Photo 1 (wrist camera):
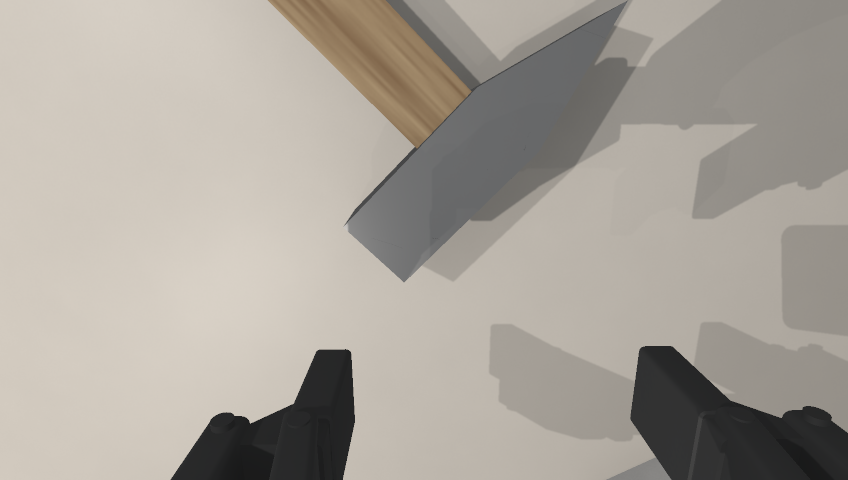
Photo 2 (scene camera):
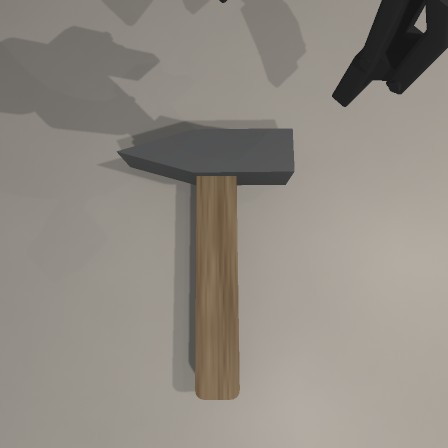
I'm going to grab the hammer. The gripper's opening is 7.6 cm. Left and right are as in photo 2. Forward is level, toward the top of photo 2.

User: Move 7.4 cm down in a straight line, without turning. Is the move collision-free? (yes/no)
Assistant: yes
